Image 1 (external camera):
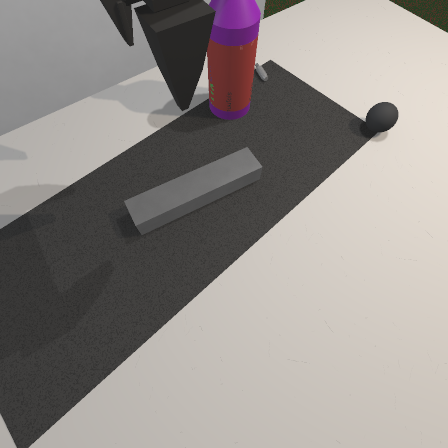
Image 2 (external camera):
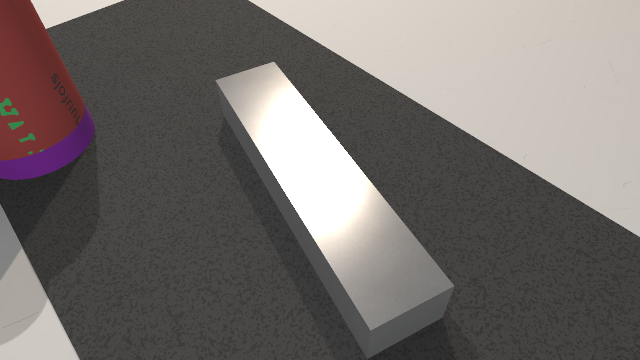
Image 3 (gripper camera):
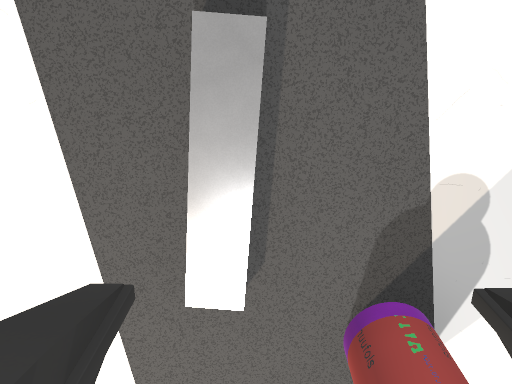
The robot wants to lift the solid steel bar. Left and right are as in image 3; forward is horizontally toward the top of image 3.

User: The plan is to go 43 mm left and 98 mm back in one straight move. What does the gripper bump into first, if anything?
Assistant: Nothing
